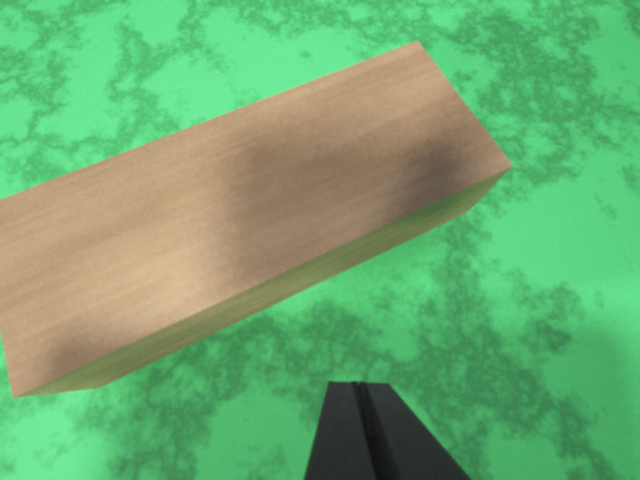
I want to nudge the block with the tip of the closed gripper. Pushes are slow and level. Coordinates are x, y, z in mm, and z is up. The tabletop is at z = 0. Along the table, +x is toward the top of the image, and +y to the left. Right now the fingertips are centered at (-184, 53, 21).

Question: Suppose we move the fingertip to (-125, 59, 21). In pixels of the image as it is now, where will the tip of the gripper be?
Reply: (331, 185)

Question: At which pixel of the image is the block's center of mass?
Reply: (261, 210)

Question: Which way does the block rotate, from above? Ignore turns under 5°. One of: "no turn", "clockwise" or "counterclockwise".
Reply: counterclockwise

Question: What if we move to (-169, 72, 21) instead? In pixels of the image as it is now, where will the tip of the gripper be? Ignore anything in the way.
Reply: (281, 331)
